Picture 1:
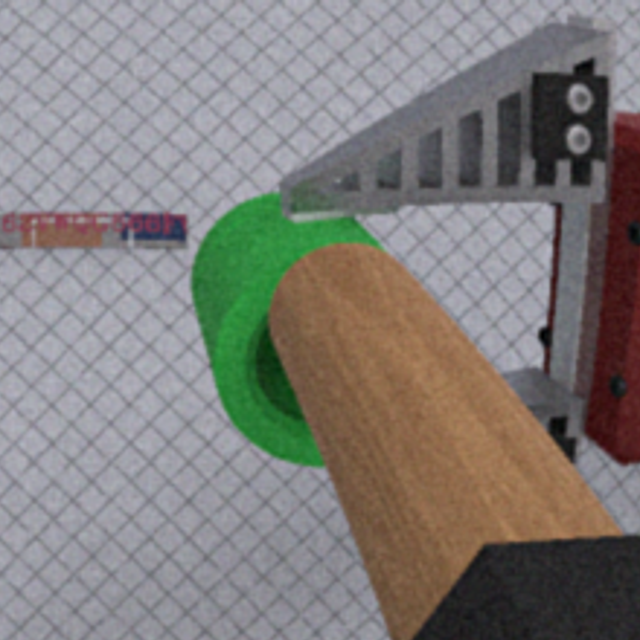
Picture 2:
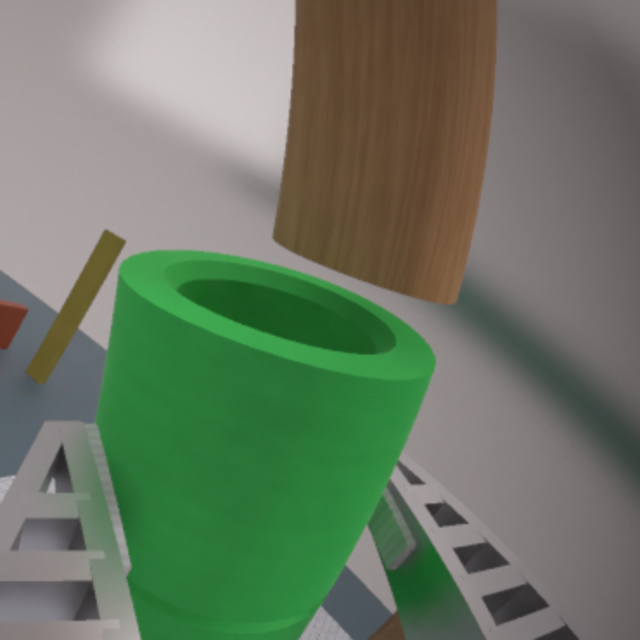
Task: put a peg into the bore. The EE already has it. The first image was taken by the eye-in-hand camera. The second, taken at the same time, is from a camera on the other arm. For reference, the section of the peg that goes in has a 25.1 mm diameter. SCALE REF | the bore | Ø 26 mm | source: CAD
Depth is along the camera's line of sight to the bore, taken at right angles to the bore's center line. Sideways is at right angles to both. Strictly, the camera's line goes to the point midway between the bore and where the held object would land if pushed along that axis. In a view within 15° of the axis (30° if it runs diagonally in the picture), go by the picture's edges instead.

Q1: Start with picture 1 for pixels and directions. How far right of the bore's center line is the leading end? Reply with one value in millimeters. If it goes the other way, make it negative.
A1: 6.1
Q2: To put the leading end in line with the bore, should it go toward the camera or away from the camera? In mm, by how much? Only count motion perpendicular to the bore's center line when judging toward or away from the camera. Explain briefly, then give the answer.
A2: Picture 1: leading end at [346, 317], bore at [332, 364]
Picture 2: leading end at [365, 264], bore at [281, 299]
Let g be the gap along the axis, d the offset away from picture 1's camera, and s the offset to the right in picture 1
s ≈ 6.1 mm
In picture 1 it looks -5.7 mm out along the axis: 0.44 g + 0.9 d - 0.04 s = -5.7
In picture 2 it looks 7.3 mm out along the axis: 0.97 g - 0.21 d - 0.11 s = 7.3
Solving: g = 6.2 mm, d = -9.1 mm
Answer: away, 9.1 mm
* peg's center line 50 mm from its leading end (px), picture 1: [441, 471]
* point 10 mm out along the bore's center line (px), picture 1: [345, 389]
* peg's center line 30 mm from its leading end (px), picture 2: [396, 21]
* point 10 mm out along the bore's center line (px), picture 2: [298, 216]
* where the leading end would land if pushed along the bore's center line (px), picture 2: [353, 311]
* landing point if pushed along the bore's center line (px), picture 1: [338, 304]
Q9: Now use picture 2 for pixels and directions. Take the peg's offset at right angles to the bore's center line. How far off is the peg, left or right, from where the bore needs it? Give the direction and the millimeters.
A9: 9.3 mm right
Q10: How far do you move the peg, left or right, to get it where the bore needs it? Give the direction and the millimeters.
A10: 9.3 mm left
